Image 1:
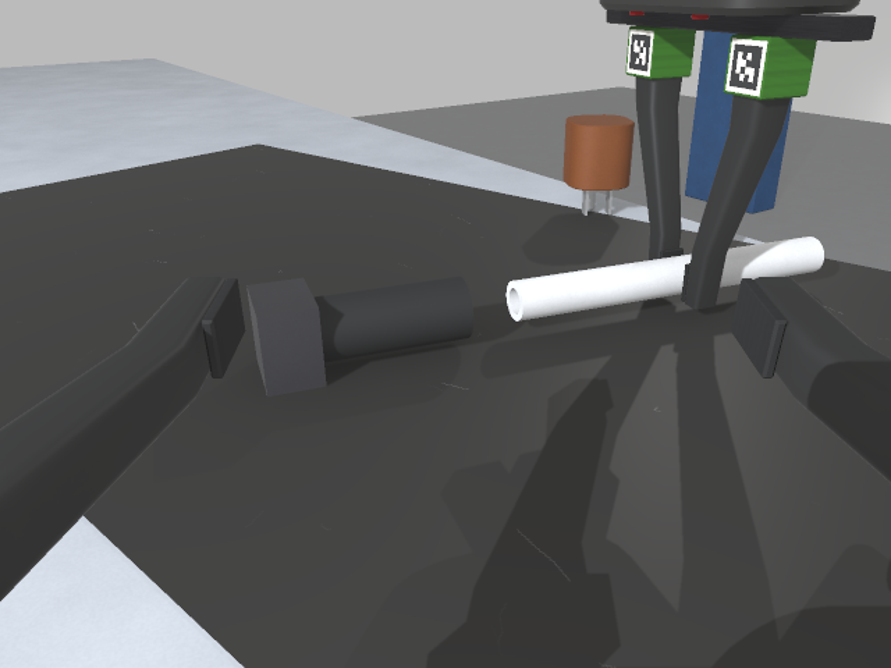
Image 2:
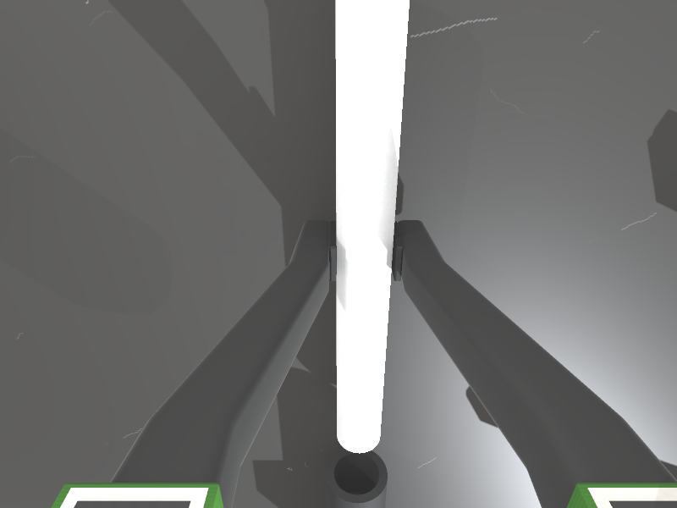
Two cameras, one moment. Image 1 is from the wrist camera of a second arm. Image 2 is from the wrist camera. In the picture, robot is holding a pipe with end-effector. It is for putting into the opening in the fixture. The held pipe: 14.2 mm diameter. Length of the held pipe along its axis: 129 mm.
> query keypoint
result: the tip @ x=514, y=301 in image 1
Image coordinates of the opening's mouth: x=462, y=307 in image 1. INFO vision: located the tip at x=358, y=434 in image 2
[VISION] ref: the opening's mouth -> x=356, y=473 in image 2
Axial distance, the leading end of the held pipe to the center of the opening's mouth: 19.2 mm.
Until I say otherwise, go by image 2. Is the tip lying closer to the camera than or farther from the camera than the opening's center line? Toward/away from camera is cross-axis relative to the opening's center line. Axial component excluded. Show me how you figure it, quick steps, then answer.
Image 2: tip at x=358, y=434, opening at x=356, y=473
Image 1: tip at x=514, y=301, opening at x=462, y=307
Let g be the gap along the axis, d the offset away from image 2's camera, and s the offset to the right in image 2
s ≈ 0.2 mm
In image 2 it looks 11.5 mm out along the axis: 0.57 g + 0.82 d = 11.5
In image 1 it looks 18.2 mm out along the axis: 0.95 g - 0.11 d + 0.3 s = 18.2
Solving: g = 19.2 mm, d = 0.7 mm
Answer: farther
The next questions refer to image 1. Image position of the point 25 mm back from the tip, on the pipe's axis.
x=578, y=290
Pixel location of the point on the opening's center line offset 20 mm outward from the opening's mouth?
x=516, y=298
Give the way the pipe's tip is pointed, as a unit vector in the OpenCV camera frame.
[-0.94, 0.16, -0.30]
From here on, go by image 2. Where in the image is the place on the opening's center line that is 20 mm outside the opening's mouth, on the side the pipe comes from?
x=357, y=434
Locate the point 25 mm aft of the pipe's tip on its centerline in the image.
x=360, y=377
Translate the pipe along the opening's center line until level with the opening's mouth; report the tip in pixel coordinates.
x=357, y=471
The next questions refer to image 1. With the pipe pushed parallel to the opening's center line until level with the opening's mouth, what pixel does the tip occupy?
x=462, y=309
